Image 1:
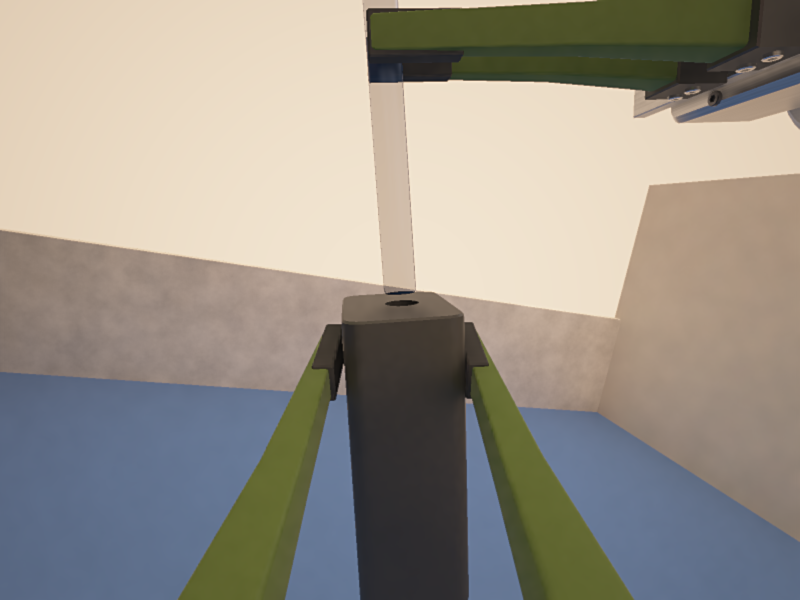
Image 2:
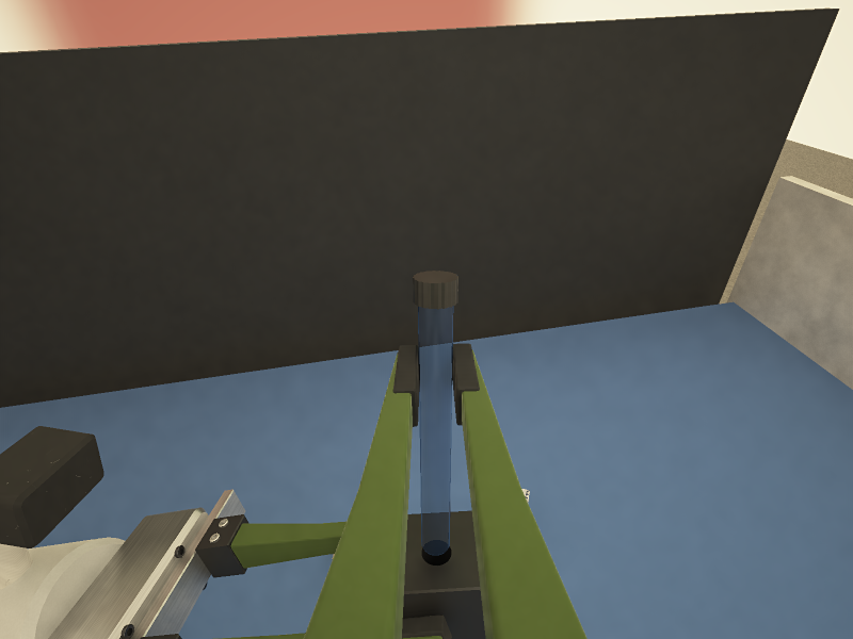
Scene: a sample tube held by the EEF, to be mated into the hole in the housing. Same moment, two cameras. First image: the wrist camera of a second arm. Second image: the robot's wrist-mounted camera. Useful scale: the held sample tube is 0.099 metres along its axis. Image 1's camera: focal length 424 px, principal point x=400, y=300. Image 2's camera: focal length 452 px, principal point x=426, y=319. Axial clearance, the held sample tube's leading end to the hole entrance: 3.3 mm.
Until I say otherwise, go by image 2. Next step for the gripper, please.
It's lined up and straight, so guide it straight in.
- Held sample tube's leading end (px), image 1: x=400, y=292
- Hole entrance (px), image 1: x=401, y=303
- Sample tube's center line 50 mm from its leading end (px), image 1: x=388, y=123
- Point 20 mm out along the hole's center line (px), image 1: x=399, y=238
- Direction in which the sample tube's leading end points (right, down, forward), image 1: [0.07, 0.99, 0.14]
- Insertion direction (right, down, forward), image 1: [0.04, 0.98, 0.17]
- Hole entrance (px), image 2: x=436, y=552
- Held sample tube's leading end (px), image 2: x=435, y=544
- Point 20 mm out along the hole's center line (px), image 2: x=435, y=510
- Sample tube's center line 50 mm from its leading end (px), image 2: x=435, y=426
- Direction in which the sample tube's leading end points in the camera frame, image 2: [0.01, 0.93, 0.37]
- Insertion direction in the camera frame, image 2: [0.03, 0.92, 0.39]
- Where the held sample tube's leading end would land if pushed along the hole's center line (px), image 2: x=435, y=551
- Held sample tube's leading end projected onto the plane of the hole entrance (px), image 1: x=400, y=303
